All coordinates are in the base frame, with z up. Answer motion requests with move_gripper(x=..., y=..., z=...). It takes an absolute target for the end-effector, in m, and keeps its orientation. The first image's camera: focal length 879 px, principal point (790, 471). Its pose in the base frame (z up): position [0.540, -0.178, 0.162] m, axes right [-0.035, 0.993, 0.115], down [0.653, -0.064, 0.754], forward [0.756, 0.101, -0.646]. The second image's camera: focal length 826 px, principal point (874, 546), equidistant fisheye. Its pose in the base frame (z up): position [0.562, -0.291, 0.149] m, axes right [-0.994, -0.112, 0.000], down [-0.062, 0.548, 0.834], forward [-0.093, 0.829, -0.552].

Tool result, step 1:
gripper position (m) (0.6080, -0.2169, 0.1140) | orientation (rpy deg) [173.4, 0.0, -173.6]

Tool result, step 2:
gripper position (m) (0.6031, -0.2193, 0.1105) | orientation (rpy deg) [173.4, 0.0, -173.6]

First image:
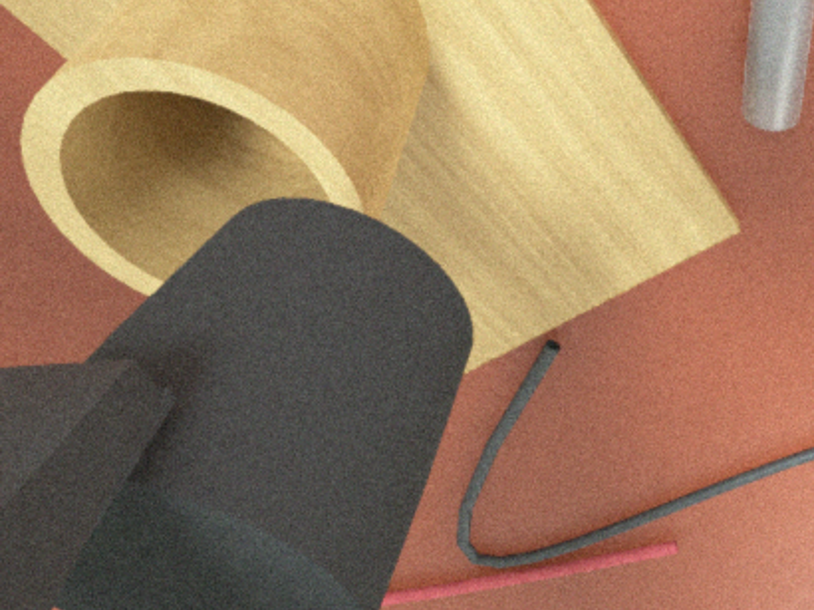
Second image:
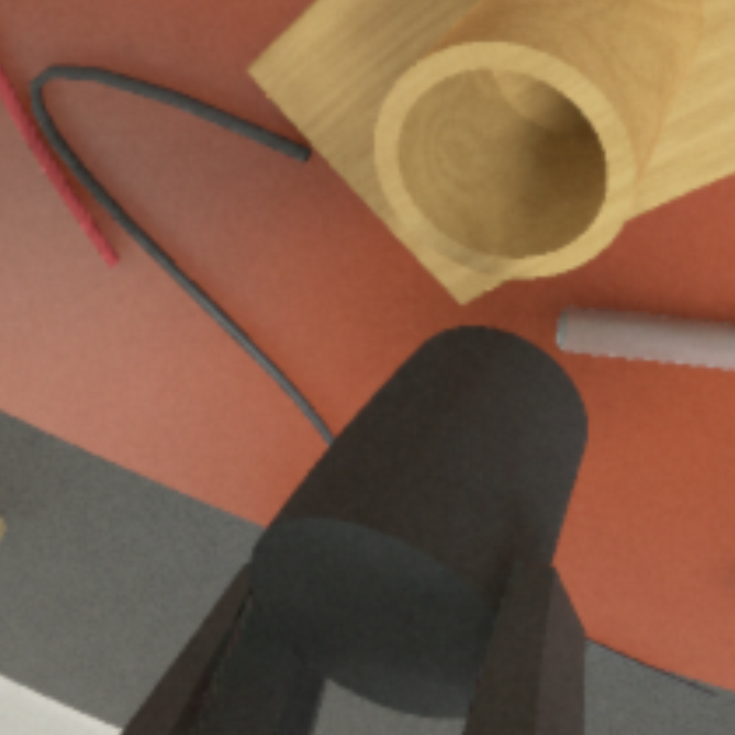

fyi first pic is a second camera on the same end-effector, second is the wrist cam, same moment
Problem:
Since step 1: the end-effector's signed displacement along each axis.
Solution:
(-0.0049, -0.0024, -0.0035)
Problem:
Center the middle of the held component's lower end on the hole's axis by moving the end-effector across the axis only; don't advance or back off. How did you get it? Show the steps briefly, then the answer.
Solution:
Now at (0.6031, -0.2193, 0.1105)
Move by (0.0018, -0.0223, 0.0000)
x: 0.6031 + 0.0018 = 0.6049
y: -0.2193 - 0.0223 = -0.2416
z: 0.1105 + 0.0000 = 0.1105
Answer: move_gripper(x=0.6049, y=-0.2416, z=0.1105)
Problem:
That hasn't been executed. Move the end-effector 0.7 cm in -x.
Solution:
move_gripper(x=0.5961, y=-0.2193, z=0.1105)
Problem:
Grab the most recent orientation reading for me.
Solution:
[173.4, 0.0, -173.6]
